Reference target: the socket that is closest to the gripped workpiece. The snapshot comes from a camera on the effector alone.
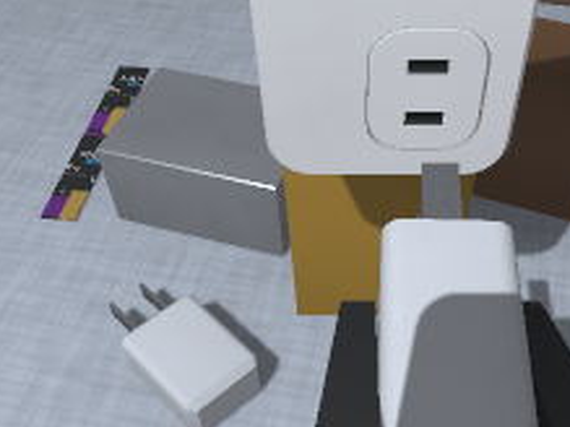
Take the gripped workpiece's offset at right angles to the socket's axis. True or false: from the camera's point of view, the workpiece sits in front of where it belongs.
True
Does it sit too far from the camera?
No.
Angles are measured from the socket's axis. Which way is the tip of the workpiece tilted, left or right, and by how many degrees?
Right, 2 degrees
